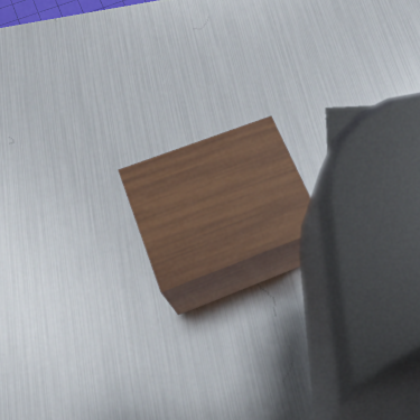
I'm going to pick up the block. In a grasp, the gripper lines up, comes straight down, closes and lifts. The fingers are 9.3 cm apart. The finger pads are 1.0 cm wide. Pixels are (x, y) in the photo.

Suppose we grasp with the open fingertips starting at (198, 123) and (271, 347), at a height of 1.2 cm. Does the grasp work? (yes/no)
yes
